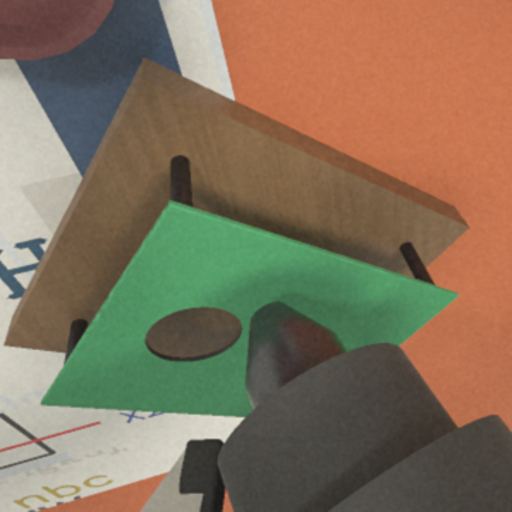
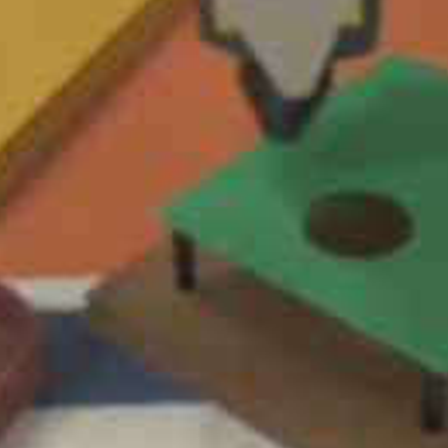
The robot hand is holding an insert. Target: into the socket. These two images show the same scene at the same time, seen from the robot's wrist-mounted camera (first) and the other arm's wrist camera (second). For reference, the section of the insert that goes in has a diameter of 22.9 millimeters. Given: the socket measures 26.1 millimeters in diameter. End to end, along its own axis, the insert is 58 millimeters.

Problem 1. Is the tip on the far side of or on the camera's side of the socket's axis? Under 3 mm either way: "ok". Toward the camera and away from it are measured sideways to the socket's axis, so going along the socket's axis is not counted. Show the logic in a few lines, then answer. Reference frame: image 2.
Image 2: tip at [281, 135], socket at [357, 224]
Image 1: tip at [268, 314], socket at [195, 336]
Let g be the gap along the axis, d the offset away from image 2's camera, and s the offset to the right in image 2
s ≈ -18.2 mm
In image 2 it looks 20.2 mm out along the axis: 0.79 g + 0.62 d + 0.03 s = 20.2
In image 1 it looks 17.2 mm across the axis (right is positive): 0.99 d + 0.15 s = 17.2
Solving: g = 10.5 mm, d = 20.1 mm
So: Far side
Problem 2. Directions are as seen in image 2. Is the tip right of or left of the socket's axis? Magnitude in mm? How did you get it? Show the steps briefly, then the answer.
Tip at [281, 135], socket at [357, 224]
Gap along the axis ≈ 10.4 mm
Pushed straight in, it lands at [281, 171]
Its miss has a component of 76.7 px left
Scale that way ≈ 4.21 px/mm
Offset = 76.7 / 4.21 = 18.2 mm
So: Left, 18.2 mm
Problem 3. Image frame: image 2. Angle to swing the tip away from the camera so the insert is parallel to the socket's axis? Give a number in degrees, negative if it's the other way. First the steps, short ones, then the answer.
Tip at [281, 135]
10 mm back along its center line: [284, 96]
If it were straight, that would be at [281, 100]
The difference has a component of 5.6 px away from the camera
At about 2.29 px/mm, that's 5.6 / 2.29 = 2.4 mm
Its tail end leans asin(2.4 / 10) = 14° that way, so its tip points towards the camera
So: 14
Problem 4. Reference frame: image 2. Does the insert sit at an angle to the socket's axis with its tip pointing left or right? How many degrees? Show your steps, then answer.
Tip at [281, 135]
10 mm back along its center line: [284, 96]
If it were straight, that would be at [281, 100]
The difference has a component of 2.0 px right
At about 4.26 px/mm, that's 2.0 / 4.26 = 0.5 mm
Its tail end leans asin(0.5 / 10) = 3° that way, so its tip points left
So: Left, 3°
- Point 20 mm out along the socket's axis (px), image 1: [199, 409]
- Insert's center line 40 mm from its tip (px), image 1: [359, 492]
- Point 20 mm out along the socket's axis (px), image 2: [360, 153]
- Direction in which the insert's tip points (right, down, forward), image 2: [-0.07, 0.92, 0.40]
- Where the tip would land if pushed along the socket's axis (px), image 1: [261, 280]
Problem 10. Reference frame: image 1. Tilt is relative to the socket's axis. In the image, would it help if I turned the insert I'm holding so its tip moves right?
Yes
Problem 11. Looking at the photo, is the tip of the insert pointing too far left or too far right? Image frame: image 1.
It's pointing too far left.
